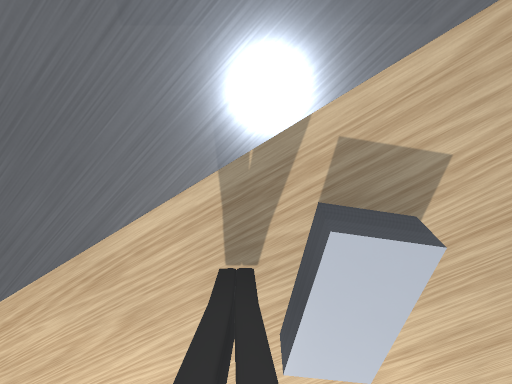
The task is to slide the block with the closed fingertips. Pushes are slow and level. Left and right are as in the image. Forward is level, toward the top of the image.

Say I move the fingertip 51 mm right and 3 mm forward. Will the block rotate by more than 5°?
Yes.

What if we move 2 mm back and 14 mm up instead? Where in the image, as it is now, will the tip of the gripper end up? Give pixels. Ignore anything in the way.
(235, 312)

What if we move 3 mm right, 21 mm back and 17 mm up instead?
(242, 347)

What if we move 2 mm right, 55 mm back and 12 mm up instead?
(243, 382)

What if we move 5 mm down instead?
(237, 278)

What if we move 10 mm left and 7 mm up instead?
(215, 296)
